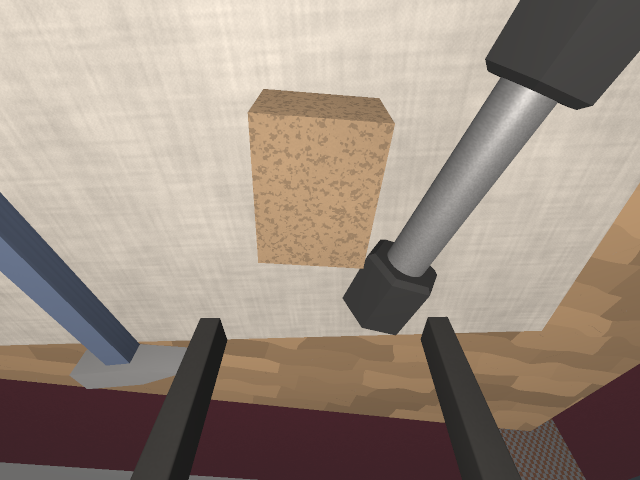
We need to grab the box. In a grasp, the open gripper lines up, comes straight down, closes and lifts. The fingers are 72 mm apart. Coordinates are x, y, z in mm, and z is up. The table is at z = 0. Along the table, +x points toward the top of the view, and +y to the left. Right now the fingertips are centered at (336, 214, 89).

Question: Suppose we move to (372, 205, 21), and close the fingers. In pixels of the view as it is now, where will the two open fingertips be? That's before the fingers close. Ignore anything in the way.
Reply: (266, 159) and (421, 158)

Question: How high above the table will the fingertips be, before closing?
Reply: 21 mm

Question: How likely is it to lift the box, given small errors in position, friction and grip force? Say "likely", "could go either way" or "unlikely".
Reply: unlikely

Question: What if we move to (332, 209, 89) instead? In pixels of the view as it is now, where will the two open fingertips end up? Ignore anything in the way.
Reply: (241, 336) and (437, 335)

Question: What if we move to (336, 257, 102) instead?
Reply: (83, 362) and (302, 361)
